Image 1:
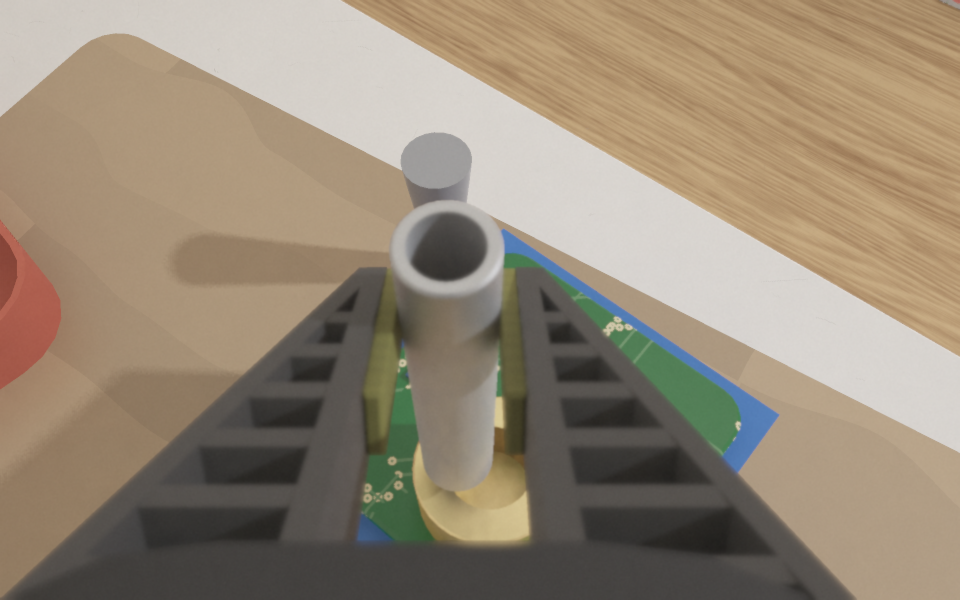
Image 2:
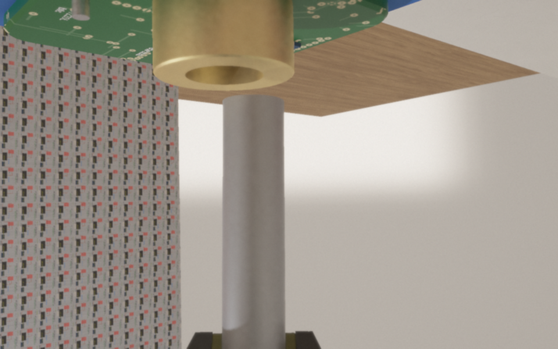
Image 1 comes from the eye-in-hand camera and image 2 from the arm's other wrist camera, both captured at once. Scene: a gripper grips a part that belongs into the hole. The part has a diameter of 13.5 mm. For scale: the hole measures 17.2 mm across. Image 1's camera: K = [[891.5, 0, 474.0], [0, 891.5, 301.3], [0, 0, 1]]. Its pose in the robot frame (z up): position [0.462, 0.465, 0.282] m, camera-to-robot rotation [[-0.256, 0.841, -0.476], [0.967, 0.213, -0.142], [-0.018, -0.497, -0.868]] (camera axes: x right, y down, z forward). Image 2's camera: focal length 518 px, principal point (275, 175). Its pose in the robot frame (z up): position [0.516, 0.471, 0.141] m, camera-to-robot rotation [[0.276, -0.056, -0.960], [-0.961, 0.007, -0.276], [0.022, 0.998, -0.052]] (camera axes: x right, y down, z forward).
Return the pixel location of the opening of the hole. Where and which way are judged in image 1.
(489, 466)
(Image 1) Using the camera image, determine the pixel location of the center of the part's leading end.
(457, 457)
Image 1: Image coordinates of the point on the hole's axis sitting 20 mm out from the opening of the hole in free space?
(489, 429)
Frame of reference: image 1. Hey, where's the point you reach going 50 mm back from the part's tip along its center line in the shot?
(451, 345)
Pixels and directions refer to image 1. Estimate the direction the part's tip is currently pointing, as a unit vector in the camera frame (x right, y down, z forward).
[0.00, 0.47, 0.88]
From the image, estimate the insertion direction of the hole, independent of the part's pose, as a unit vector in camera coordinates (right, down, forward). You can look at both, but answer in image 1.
[0.02, 0.50, 0.87]
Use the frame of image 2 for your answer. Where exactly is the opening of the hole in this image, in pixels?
(224, 75)
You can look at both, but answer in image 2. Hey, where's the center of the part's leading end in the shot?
(253, 101)
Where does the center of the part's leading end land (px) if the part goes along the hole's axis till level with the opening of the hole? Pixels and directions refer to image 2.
(252, 75)
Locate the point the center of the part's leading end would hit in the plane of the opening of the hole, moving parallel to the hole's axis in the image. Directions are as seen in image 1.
(458, 467)
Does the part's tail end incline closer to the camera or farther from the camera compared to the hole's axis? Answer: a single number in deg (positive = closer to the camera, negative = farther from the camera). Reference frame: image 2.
1
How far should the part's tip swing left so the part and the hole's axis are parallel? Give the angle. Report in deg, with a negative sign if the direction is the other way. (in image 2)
1
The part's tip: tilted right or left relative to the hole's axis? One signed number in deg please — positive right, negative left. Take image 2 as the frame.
1
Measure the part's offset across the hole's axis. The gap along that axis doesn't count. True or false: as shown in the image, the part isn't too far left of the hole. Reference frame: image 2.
True
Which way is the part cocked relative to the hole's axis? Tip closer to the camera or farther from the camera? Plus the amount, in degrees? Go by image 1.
farther, 2°
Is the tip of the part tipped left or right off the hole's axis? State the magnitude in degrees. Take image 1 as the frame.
left, 1°
